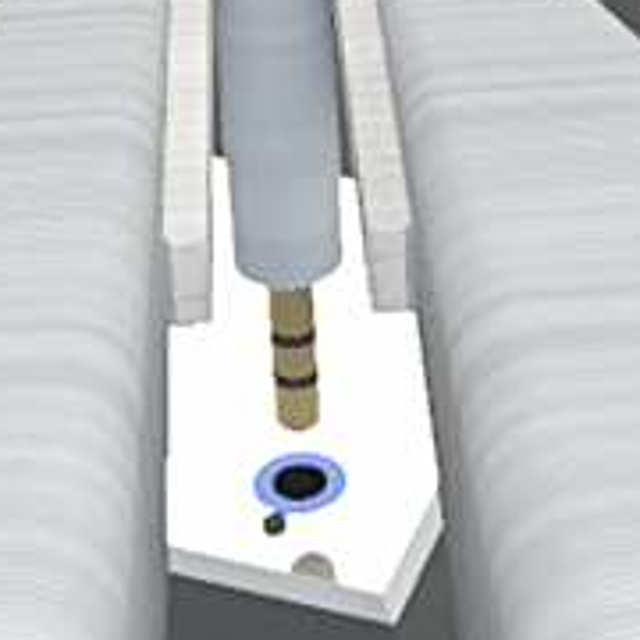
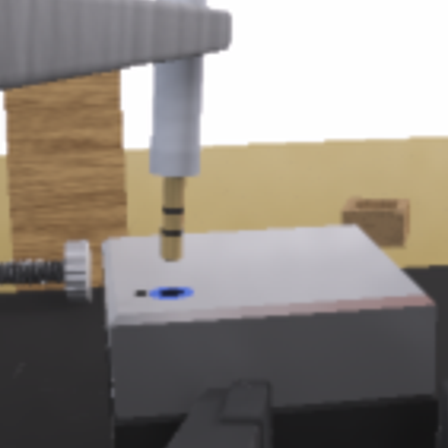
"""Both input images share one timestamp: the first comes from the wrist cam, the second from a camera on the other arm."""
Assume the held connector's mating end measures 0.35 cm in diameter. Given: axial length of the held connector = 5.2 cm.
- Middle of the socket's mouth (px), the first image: (299, 482)
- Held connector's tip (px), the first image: (298, 424)
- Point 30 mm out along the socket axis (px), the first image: (267, 139)
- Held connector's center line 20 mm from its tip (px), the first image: (283, 184)
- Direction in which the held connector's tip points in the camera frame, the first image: [0.06, 0.90, 0.43]
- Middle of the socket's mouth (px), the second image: (171, 292)
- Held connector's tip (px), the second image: (171, 260)
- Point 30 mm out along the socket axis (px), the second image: (164, 105)
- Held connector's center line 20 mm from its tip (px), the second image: (175, 134)
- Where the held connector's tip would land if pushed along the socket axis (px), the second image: (172, 293)
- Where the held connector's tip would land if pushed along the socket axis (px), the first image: (304, 482)
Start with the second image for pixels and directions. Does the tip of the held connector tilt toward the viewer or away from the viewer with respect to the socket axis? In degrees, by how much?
Toward, 1°
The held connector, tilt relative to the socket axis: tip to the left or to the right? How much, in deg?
Left, 4°
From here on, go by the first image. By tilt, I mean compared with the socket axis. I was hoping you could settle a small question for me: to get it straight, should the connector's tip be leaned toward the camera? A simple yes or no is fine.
No
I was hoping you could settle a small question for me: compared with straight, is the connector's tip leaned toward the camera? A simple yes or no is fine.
Yes
